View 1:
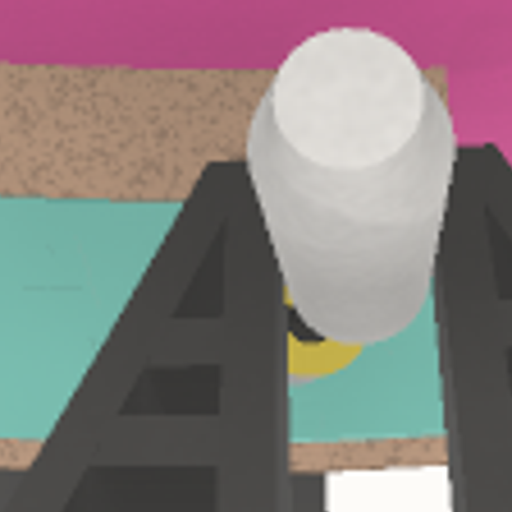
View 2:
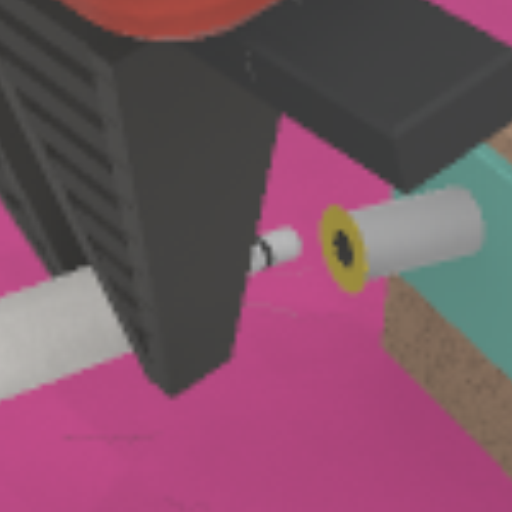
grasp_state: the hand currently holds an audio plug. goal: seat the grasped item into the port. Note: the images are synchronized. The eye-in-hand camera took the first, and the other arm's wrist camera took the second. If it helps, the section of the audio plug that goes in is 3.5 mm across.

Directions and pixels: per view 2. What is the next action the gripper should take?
Swing the audio plug's tail end 6° toward the top of the picture and 6° further from the camera, pivoting on its tip. Shift the audio plug 2.1 mm toward the bottom of the picture and 2.7 mm nearer to the camera. Then slide it straight in.
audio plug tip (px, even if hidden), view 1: (360, 311)
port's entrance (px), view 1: (310, 319)
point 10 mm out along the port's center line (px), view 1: (324, 298)
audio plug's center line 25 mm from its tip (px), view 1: (356, 240)
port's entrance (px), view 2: (343, 249)
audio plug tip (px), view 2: (294, 240)
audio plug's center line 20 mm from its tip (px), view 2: (140, 297)
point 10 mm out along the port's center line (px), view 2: (261, 269)
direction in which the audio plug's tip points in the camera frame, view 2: [0.87, -0.26, 0.41]
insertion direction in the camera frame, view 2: [0.94, -0.19, 0.30]
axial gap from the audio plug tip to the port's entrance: 4.1 mm
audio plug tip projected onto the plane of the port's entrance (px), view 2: (327, 232)
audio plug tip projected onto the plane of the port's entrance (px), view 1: (353, 319)
